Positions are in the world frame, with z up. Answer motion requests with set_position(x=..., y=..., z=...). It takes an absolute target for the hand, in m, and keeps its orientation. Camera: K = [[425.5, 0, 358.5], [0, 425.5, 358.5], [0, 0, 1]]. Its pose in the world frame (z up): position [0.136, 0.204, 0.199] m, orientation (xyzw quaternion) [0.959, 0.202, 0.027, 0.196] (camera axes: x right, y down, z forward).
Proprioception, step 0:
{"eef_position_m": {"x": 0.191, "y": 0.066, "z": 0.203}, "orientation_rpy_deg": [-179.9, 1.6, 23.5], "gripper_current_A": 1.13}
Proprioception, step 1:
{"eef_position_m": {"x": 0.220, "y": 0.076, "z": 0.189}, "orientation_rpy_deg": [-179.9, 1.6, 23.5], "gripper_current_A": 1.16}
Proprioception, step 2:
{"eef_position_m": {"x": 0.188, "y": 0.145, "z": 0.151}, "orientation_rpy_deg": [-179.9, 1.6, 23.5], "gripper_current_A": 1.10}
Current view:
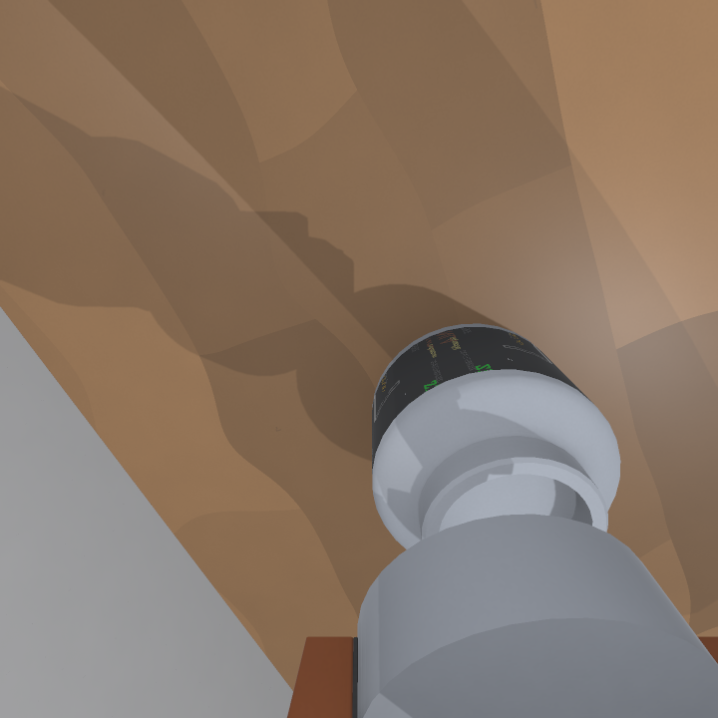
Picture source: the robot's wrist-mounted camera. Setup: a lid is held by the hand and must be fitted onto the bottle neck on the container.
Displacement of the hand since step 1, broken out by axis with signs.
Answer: {"x": -0.032, "y": 0.069, "z": -0.038}
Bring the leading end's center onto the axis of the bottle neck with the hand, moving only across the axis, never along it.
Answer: set_position(x=0.205, y=0.140, z=0.151)
